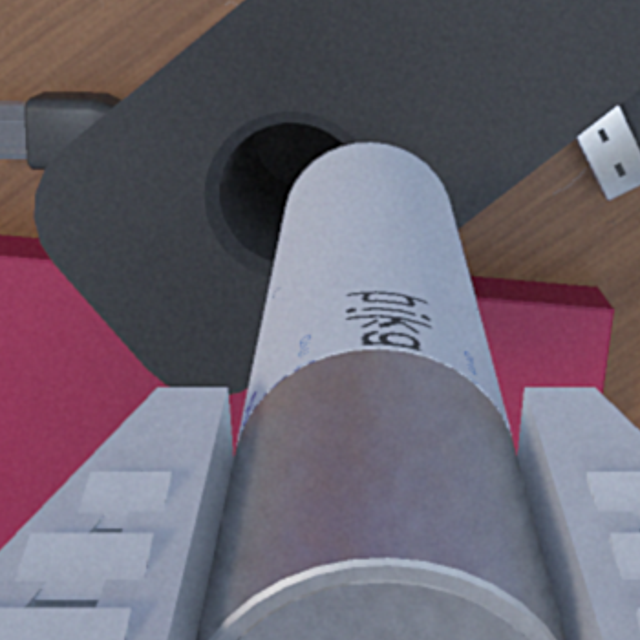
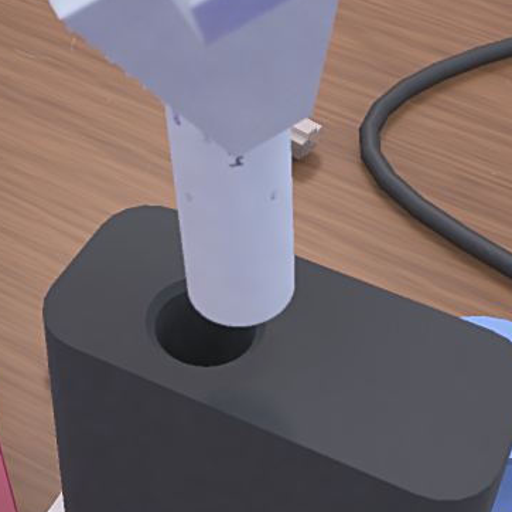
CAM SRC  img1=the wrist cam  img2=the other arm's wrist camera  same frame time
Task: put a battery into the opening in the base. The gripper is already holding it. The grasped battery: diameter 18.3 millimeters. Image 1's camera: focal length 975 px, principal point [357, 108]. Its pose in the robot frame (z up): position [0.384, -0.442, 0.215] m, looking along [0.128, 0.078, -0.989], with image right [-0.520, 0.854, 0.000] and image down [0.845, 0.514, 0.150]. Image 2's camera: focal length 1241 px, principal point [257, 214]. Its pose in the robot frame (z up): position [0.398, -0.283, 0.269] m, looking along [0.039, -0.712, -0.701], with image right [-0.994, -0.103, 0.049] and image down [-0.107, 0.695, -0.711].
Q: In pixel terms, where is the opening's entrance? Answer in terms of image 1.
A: [291, 197]
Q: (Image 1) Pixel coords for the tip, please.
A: [368, 221]
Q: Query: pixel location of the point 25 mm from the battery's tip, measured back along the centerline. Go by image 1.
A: [371, 327]
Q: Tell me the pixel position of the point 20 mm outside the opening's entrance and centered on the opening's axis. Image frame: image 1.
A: [278, 241]
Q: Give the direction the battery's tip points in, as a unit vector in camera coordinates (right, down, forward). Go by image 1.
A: [0.00, -0.25, 0.97]
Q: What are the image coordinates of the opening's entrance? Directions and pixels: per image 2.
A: [205, 320]
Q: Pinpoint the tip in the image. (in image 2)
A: [241, 285]
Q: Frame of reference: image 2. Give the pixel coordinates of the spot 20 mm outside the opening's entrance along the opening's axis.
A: [208, 246]
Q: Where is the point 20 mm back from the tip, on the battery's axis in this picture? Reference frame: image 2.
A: [235, 204]
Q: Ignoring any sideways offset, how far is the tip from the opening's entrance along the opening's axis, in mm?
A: 19.0 mm
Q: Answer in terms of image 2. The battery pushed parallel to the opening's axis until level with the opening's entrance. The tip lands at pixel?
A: [237, 355]
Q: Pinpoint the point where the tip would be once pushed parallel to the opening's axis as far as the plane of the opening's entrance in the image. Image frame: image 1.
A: [366, 182]
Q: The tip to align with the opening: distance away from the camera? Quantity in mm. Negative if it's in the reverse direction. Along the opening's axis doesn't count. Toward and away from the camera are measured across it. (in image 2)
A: +7.9
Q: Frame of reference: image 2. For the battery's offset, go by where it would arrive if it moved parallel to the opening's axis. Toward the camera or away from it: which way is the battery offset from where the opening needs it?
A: Toward
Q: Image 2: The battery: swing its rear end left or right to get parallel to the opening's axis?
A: Right
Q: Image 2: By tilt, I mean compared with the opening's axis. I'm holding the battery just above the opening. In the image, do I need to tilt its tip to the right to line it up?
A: No
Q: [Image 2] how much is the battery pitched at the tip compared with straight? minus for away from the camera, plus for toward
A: -2.4°
